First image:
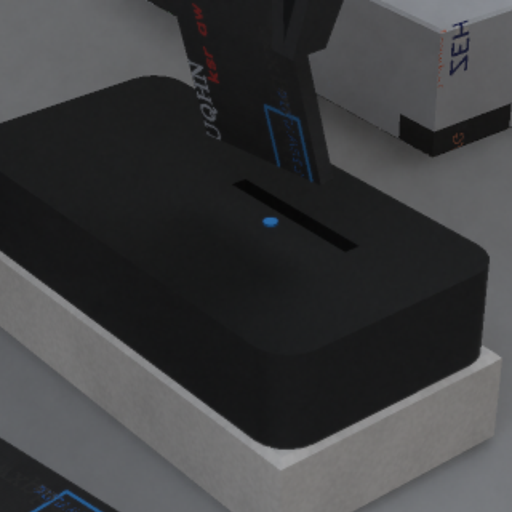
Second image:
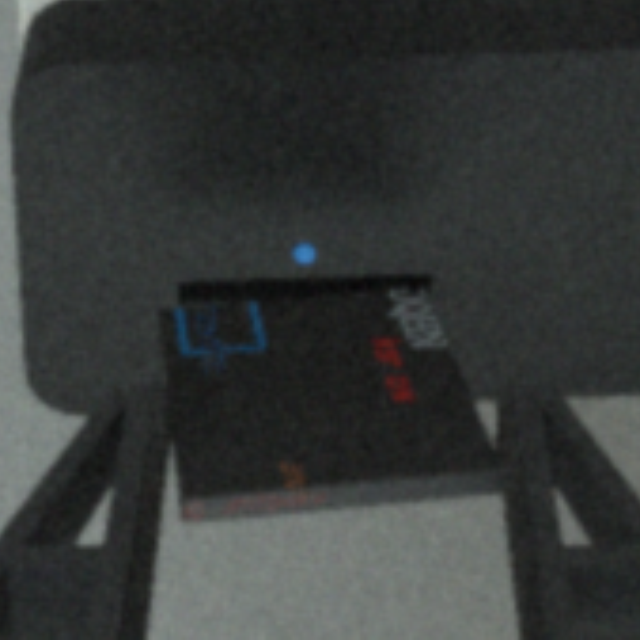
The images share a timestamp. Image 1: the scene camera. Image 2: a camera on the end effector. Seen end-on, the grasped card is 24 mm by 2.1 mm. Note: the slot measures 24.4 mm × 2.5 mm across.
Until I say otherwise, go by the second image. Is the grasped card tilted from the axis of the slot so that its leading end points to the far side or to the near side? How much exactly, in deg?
Far side, 11°

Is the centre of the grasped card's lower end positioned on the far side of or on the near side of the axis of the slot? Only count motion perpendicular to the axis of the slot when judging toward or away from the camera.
Near side

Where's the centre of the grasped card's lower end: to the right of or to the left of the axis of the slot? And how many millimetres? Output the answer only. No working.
Left, 1.3 mm

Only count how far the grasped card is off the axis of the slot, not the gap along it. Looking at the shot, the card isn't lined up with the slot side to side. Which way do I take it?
Right

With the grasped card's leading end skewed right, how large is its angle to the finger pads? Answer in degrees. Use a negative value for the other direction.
-8
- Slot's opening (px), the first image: (293, 214)
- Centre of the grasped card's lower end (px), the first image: (268, 156)
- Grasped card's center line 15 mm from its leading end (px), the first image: (244, 53)
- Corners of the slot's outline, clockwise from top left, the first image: (231, 184), (245, 178), (359, 246), (345, 252)
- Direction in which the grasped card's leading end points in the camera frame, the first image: [0.21, 0.74, 0.64]
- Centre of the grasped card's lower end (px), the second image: (292, 309)
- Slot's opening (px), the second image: (304, 288)
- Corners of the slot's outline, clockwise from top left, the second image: (177, 281), (431, 272), (430, 295), (178, 304)
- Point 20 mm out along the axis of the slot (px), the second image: (314, 426)
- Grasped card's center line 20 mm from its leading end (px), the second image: (322, 417)
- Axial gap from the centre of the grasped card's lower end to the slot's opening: 11.3 mm
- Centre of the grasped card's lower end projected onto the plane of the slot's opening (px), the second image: (287, 237)
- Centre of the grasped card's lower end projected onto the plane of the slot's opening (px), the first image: (268, 232)

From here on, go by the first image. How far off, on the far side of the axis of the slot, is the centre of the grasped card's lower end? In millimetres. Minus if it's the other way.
-4.9

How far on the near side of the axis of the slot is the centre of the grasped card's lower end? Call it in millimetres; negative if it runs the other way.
4.9

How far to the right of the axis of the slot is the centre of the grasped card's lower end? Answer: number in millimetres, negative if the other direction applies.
-3.4

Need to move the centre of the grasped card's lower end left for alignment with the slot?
No
